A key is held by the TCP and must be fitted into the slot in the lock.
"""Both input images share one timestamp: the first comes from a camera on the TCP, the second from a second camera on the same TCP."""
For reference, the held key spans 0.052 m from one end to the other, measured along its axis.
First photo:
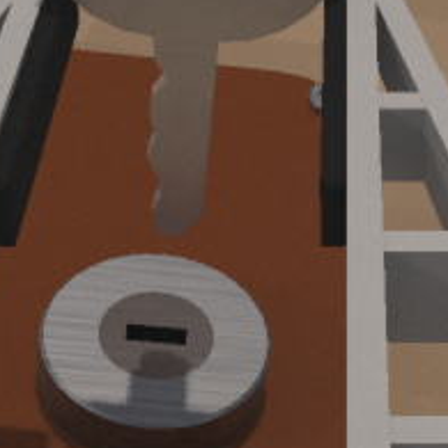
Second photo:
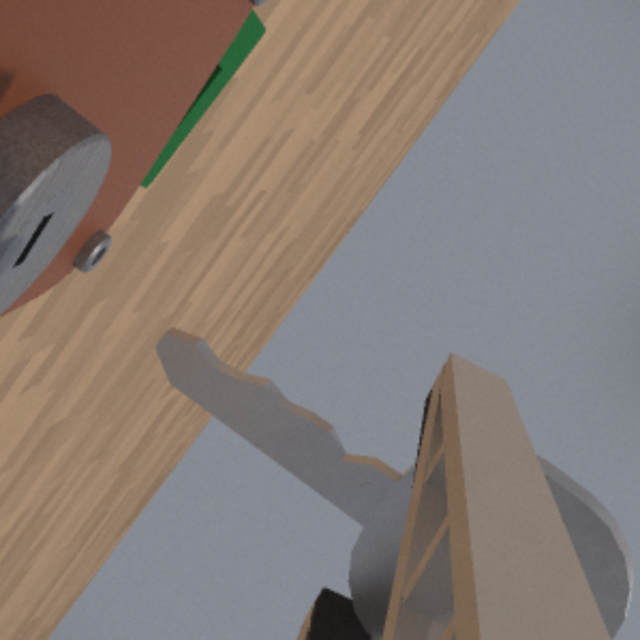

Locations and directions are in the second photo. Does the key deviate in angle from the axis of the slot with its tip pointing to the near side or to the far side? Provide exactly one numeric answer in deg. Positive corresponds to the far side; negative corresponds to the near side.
+1

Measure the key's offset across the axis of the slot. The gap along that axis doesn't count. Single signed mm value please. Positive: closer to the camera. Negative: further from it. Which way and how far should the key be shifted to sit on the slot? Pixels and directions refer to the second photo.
0.7

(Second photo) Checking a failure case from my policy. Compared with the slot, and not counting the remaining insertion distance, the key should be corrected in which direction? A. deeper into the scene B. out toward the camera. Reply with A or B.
B

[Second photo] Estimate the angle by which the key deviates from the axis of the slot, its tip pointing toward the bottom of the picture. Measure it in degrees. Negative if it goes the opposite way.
+1

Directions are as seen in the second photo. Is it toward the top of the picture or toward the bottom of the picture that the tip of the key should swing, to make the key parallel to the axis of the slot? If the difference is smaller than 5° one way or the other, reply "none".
none
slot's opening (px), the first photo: (156, 334)
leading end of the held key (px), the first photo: (169, 228)
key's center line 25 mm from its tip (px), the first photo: (185, 36)
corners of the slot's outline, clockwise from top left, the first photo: (127, 323), (187, 329), (185, 345), (125, 340)
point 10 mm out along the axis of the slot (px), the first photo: (164, 268)
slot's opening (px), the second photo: (32, 240)
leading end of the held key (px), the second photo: (163, 337)
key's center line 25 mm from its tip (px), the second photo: (375, 494)
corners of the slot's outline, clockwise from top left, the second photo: (43, 216), (53, 211), (22, 263), (11, 268)
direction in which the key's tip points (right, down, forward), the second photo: [-0.80, -0.60, -0.07]
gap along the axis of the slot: 15.0 mm
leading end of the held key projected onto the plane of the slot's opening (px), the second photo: (36, 238)
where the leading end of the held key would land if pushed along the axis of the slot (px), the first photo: (156, 329)
